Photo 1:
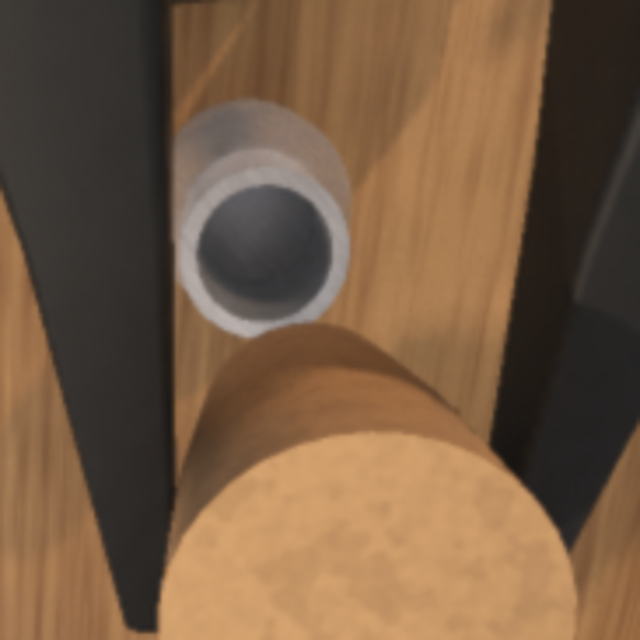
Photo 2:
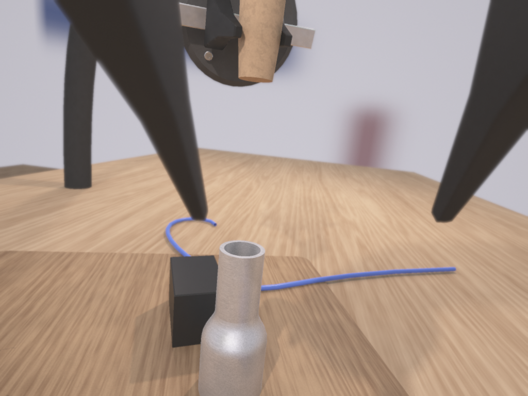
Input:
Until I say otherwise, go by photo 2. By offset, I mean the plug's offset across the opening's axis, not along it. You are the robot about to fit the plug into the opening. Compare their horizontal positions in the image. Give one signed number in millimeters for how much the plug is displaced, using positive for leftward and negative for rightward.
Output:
+0.9 mm
